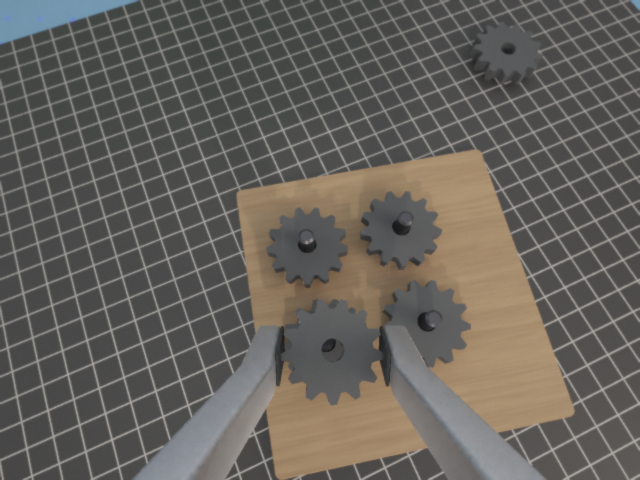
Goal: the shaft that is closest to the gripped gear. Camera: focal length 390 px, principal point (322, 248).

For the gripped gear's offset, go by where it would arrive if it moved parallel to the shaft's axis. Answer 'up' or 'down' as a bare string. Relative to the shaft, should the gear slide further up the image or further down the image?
up

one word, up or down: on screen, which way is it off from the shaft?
down

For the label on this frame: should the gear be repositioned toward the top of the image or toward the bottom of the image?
Top

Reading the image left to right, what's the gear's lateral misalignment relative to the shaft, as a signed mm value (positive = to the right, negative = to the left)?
+2 mm

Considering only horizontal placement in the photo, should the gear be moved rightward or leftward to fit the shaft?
It should be moved leftward.

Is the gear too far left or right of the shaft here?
right
